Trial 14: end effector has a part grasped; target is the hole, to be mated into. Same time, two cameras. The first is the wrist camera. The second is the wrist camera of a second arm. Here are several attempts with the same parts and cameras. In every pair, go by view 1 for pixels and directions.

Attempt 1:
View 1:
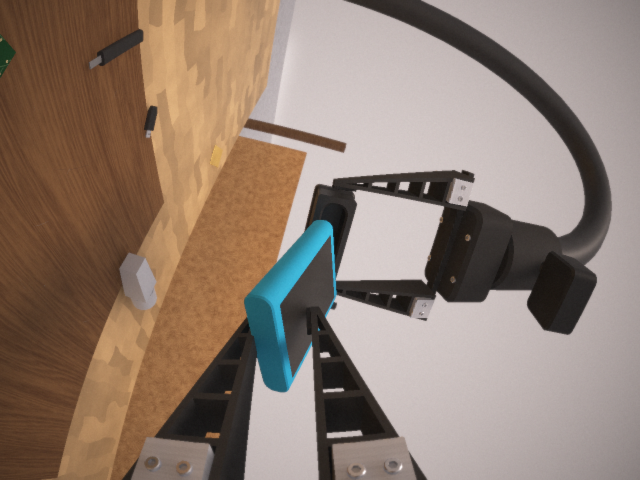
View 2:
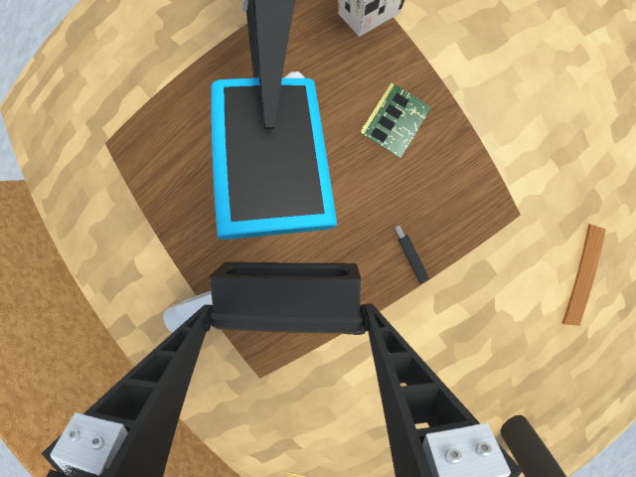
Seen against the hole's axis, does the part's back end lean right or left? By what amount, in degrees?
Left, 21 degrees
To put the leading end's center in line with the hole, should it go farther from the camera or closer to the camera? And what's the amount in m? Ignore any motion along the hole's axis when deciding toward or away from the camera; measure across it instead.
Closer, 0.0024 m

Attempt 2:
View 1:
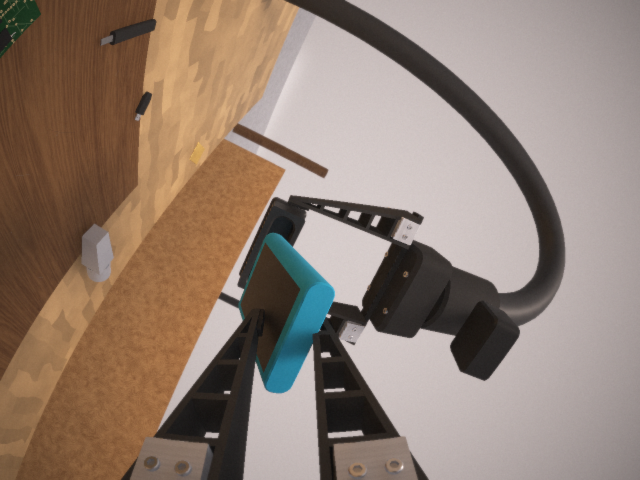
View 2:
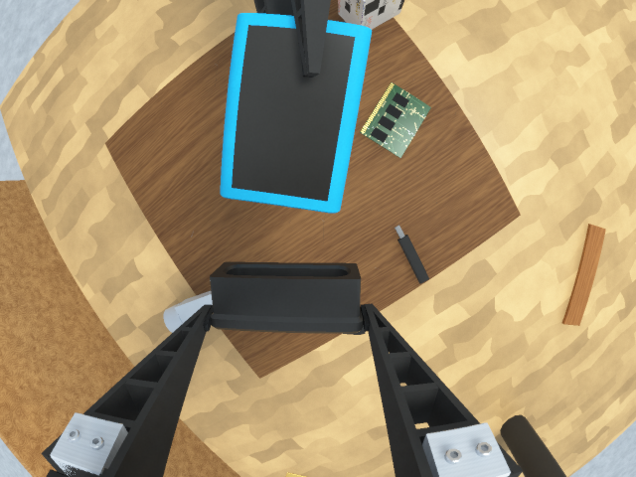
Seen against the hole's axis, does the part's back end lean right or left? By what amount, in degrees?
Right, 15 degrees
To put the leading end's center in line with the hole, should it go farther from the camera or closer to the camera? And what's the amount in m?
Closer, 0.0018 m

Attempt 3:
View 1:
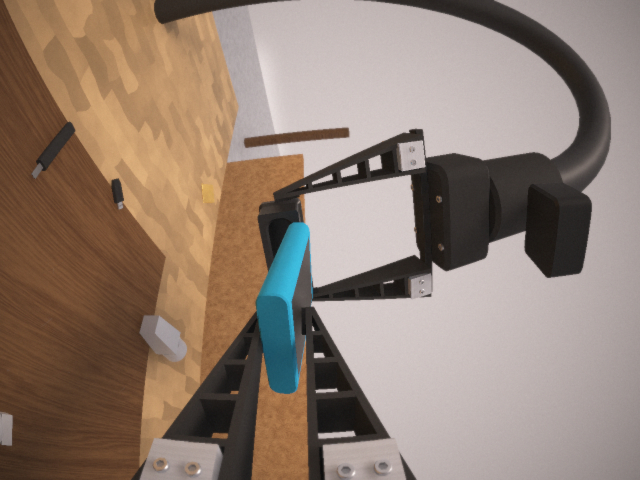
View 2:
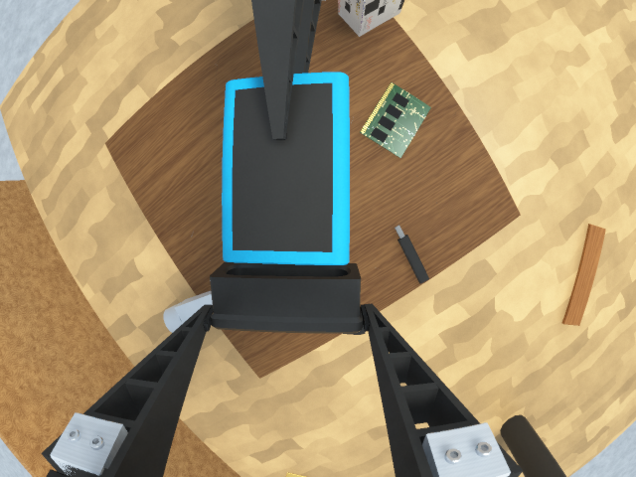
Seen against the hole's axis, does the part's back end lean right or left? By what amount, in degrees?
Left, 7 degrees
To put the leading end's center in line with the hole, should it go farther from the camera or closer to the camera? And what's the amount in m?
Farther, 0.0025 m

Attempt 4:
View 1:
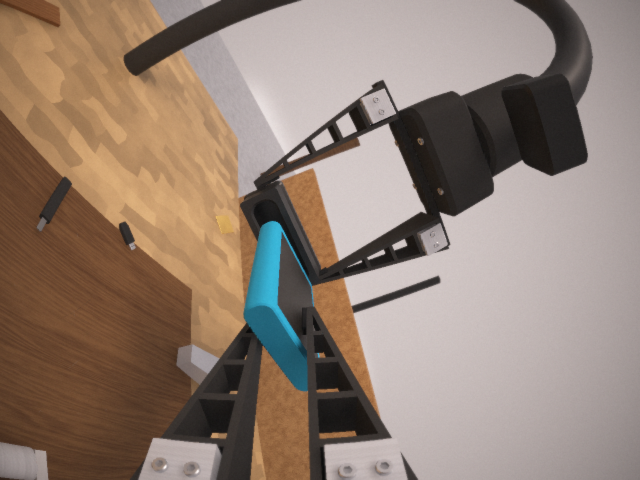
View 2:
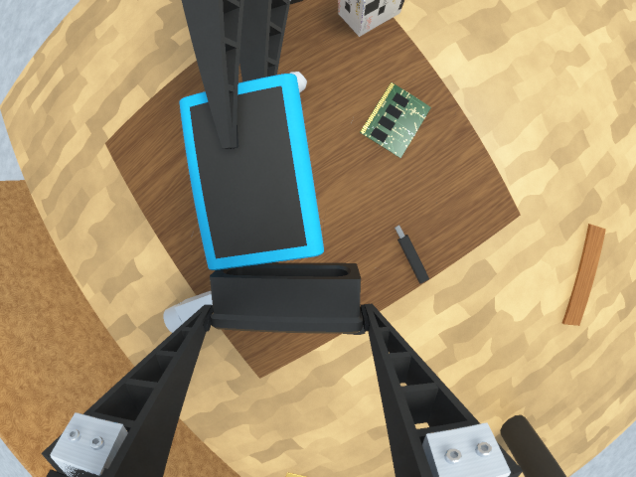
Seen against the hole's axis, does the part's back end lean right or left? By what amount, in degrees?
Right, 5 degrees
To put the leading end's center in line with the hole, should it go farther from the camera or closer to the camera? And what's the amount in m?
Closer, 0.0066 m

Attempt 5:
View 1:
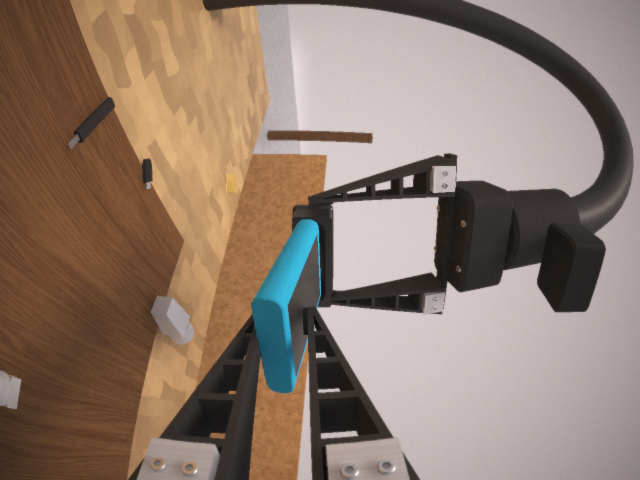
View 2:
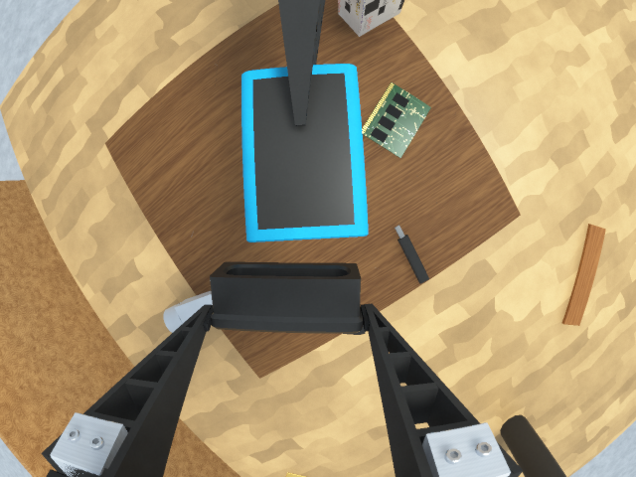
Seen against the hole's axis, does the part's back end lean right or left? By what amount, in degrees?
Left, 7 degrees
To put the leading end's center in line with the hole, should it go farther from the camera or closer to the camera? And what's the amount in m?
Farther, 0.0090 m

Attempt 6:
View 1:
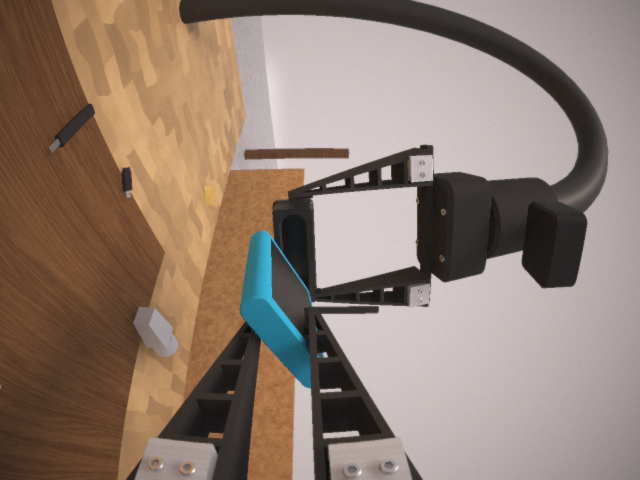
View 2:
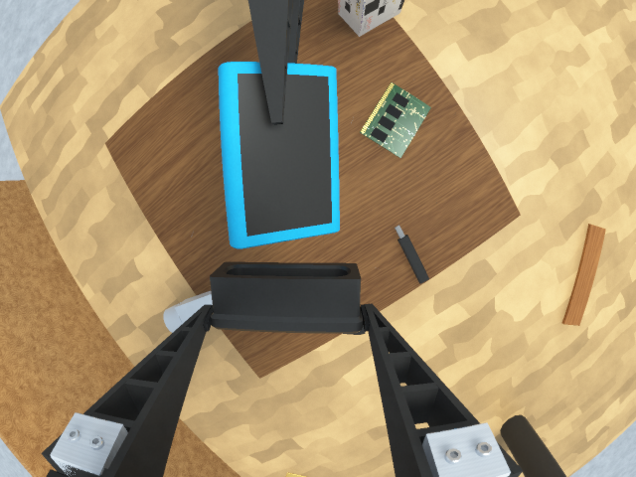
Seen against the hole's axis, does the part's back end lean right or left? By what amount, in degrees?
Right, 6 degrees
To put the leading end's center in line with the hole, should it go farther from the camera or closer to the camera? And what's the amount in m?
Closer, 0.0016 m
